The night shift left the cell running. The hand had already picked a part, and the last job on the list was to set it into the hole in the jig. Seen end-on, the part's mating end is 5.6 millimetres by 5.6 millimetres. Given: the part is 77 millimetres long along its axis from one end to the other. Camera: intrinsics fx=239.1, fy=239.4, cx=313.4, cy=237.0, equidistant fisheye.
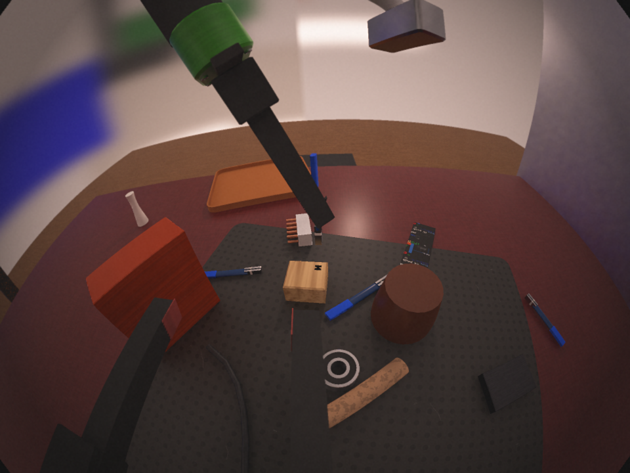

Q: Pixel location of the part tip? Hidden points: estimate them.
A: [319, 243]

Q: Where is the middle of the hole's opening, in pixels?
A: [318, 267]

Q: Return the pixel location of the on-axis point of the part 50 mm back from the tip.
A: [315, 189]

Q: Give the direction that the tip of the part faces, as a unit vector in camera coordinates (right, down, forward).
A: [0.06, 0.84, 0.54]

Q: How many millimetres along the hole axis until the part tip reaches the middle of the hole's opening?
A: 28.6 mm

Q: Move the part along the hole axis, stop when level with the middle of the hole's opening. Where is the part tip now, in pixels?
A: [320, 265]

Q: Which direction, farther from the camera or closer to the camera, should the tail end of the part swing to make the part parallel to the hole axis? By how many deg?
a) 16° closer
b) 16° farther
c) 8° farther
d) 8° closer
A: d

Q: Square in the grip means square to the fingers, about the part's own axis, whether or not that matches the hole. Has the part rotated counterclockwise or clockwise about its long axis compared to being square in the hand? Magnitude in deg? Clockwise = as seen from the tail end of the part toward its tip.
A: Unclear from this view: somewhere between 74° clockwise and 21° clockwise. I'd look again from closer, or from another side.

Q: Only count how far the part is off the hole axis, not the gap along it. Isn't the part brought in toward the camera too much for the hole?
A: No

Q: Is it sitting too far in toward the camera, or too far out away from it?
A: Too far out away from it

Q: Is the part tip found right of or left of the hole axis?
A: Right

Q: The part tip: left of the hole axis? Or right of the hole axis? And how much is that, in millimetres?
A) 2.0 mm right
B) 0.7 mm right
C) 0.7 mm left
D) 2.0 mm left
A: A

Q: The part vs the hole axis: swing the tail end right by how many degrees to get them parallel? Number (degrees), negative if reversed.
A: 1

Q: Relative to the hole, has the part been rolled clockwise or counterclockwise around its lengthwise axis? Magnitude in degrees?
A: Unclear from this view: probably between 37° clockwise and 16° counterclockwise. I'd look again from closer, or from another side.

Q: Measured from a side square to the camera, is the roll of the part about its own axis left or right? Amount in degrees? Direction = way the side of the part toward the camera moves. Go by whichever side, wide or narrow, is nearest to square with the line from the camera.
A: Unclear from this view: probably between 28° left and 25° right. I'd look again from closer, or from another side.
